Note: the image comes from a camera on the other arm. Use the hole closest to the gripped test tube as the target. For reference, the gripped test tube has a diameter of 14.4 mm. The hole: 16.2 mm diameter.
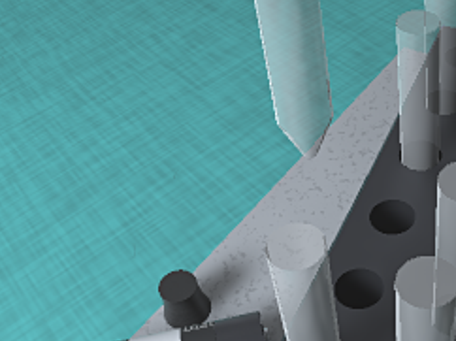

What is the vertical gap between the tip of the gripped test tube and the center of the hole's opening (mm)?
58.7 mm

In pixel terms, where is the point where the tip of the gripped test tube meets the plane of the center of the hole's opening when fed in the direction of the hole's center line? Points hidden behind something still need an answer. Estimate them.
(329, 284)

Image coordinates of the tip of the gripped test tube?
(310, 153)

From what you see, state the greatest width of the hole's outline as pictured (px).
50 px

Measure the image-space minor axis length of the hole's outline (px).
40 px

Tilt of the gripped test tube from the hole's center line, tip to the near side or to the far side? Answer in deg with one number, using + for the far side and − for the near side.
0

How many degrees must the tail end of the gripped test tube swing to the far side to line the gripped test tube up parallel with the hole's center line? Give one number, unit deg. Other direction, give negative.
0

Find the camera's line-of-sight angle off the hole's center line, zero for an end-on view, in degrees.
36°

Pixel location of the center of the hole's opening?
(359, 288)

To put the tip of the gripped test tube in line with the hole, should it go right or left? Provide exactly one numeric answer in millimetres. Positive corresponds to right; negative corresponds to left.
9.3

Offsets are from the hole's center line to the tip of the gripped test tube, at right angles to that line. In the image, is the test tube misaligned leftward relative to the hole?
Yes

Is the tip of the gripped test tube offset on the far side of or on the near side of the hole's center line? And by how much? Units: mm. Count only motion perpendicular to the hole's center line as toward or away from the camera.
Far side, 3.1 mm

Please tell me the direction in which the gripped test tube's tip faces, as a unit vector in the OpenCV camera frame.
[0.14, 0.72, 0.68]

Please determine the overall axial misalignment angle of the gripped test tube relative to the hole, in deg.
0°
